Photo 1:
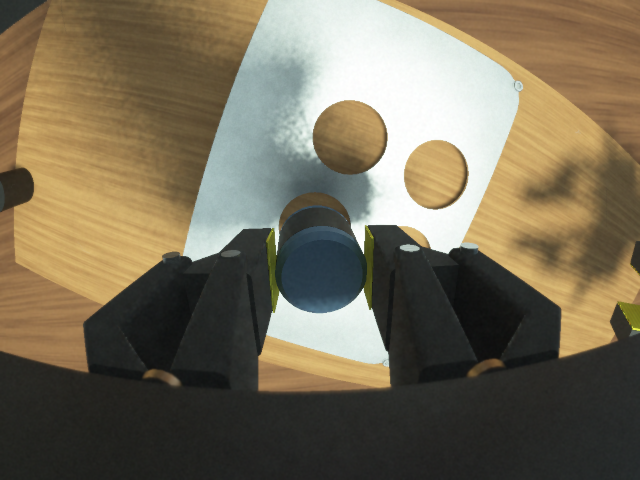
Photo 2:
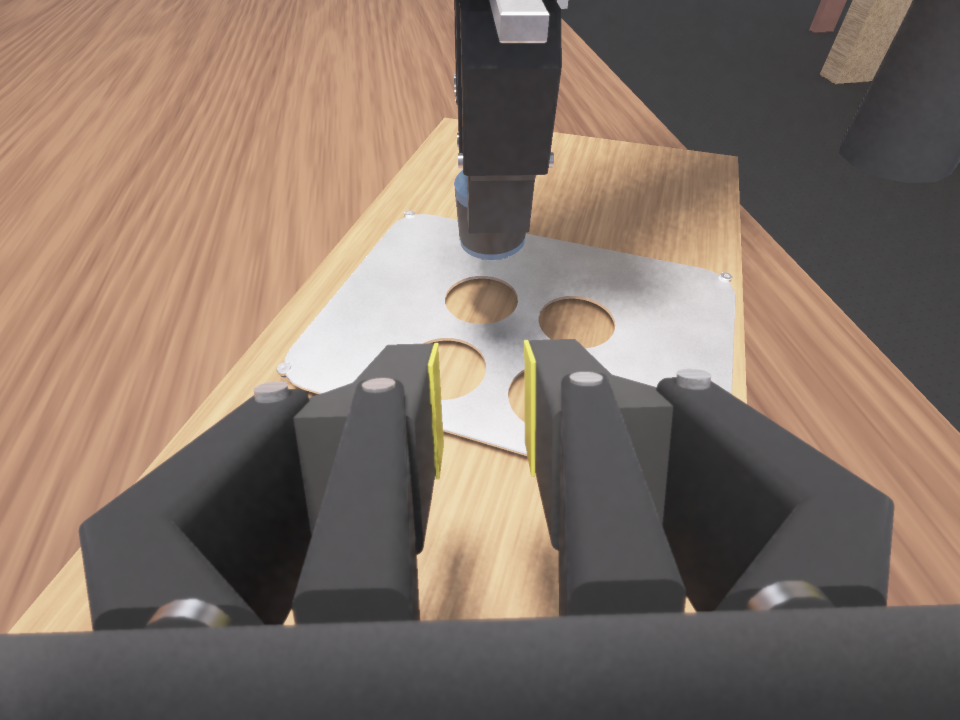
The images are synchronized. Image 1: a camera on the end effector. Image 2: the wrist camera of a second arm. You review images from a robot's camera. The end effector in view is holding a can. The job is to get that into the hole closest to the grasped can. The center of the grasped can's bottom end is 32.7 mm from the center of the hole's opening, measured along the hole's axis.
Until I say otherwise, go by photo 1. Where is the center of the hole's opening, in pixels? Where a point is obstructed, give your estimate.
(314, 228)
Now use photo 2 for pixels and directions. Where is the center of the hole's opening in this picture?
(481, 298)
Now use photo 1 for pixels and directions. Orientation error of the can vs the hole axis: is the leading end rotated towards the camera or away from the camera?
towards
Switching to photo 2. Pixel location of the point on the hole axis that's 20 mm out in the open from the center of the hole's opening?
(481, 265)
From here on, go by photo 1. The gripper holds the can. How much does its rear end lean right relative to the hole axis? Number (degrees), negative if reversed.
3
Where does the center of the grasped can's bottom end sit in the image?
(315, 239)
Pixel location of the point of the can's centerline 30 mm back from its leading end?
(321, 274)
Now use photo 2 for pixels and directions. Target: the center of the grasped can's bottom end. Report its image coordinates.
(492, 242)
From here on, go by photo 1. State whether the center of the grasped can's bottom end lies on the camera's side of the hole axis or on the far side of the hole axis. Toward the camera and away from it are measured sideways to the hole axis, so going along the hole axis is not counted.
camera's side
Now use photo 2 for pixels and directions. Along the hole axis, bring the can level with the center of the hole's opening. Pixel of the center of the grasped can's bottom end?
(491, 298)
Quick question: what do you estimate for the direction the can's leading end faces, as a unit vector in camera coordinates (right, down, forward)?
[0.05, 0.63, 0.77]
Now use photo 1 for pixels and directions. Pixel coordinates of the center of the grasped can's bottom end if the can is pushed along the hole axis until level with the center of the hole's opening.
(314, 217)
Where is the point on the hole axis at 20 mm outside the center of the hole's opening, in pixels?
(315, 241)
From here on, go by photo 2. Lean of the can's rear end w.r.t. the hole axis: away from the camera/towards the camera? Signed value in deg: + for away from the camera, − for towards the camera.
-3
